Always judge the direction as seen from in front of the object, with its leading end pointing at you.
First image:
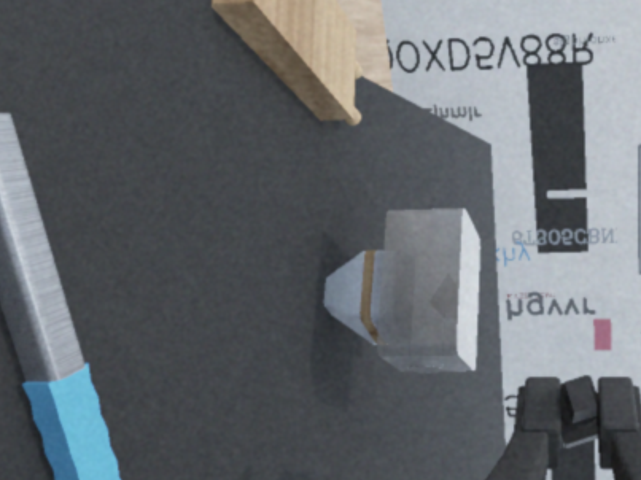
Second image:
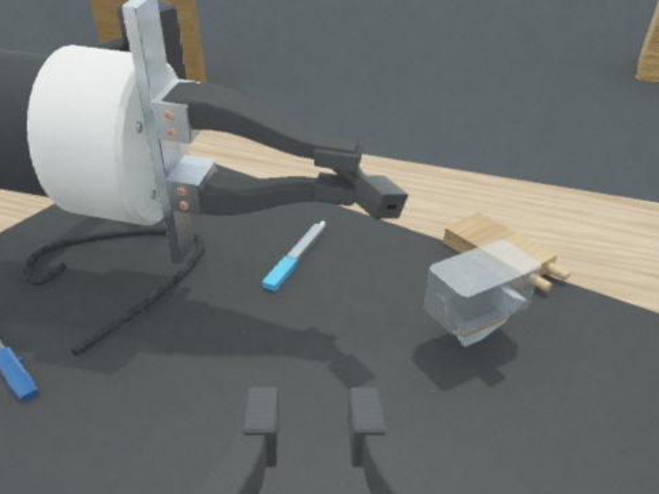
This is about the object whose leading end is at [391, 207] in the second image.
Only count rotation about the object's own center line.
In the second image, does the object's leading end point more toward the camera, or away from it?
toward
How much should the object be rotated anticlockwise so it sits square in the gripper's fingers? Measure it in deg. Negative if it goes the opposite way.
18
